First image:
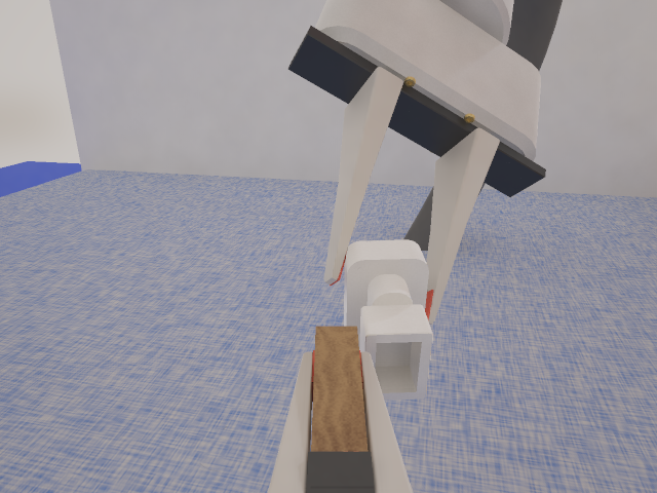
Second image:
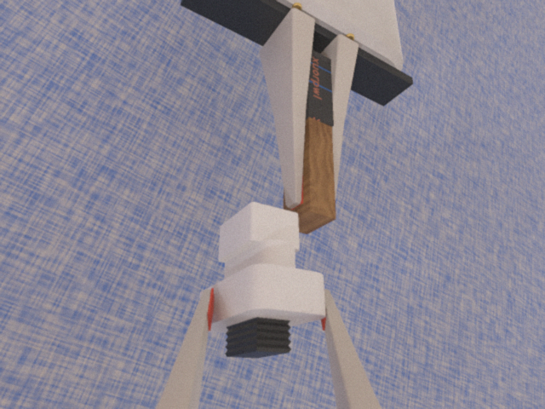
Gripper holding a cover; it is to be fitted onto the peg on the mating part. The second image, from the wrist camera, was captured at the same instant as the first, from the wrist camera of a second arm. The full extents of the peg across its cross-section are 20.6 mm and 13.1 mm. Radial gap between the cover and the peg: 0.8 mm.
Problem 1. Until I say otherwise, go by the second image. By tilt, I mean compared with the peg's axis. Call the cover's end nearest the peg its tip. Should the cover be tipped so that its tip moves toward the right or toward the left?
Its tip should move toward the right.

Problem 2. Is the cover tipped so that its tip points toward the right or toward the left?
Its tip points toward the left.

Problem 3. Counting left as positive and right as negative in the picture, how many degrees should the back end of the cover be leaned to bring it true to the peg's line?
2°

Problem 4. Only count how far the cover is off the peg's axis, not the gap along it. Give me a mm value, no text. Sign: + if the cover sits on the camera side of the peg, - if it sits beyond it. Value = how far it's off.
4

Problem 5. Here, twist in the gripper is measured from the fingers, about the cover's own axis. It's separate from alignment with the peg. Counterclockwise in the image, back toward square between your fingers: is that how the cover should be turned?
Yes

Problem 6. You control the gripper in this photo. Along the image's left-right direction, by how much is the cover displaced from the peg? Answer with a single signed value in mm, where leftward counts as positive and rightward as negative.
+21 mm
